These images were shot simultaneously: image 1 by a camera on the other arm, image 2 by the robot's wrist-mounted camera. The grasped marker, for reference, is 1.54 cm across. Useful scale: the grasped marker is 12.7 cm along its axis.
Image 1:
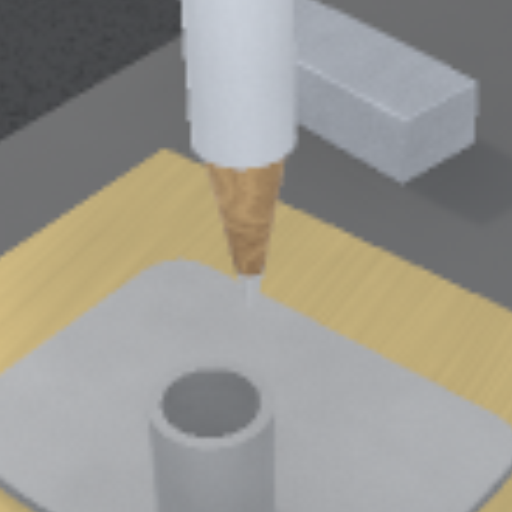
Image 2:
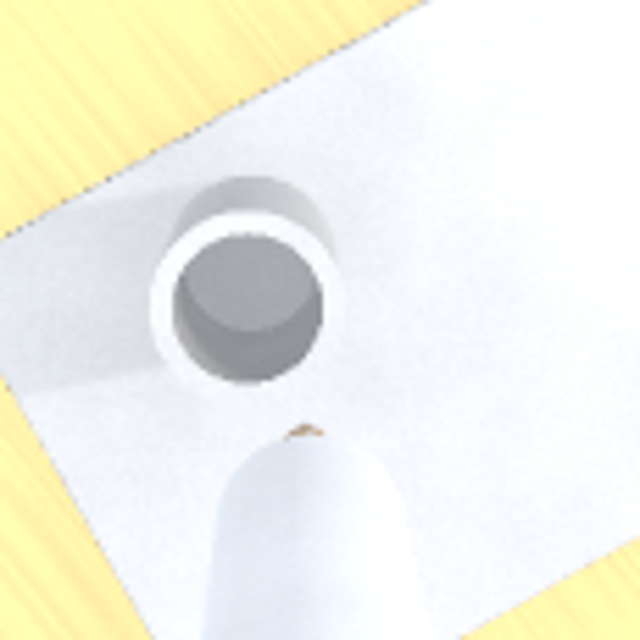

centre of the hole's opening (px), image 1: (211,402)
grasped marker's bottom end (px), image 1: (251,306)
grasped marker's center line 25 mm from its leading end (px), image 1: (245,177)
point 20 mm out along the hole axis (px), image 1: (206,307)
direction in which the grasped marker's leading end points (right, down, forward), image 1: [0.10, 0.76, 0.65]
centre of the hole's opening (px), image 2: (247,308)
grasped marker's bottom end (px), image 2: (305,428)
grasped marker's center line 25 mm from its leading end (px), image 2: (308,503)
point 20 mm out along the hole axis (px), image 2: (243,351)
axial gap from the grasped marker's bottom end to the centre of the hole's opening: 12.6 mm
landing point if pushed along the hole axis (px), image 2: (303,395)
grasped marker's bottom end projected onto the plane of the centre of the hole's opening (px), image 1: (252,364)
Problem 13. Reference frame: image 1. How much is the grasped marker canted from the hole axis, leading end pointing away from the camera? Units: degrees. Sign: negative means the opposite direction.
1
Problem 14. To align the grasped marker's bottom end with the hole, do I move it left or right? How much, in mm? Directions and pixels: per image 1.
6.9 mm left
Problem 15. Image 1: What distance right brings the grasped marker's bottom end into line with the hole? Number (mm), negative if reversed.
-6.9
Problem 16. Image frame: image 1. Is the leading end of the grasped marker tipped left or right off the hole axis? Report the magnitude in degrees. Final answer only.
1° right
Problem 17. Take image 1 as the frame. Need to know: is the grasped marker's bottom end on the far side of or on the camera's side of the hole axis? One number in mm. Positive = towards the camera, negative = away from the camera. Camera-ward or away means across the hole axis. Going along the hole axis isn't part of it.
-8.7
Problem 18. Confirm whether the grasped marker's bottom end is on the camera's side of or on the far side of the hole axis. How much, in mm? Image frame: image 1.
8.7 mm to the far side
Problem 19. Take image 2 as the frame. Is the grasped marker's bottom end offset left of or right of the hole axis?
right
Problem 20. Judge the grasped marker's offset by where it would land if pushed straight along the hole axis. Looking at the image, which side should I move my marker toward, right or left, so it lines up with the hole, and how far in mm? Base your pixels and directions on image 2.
Left, 5.9 mm
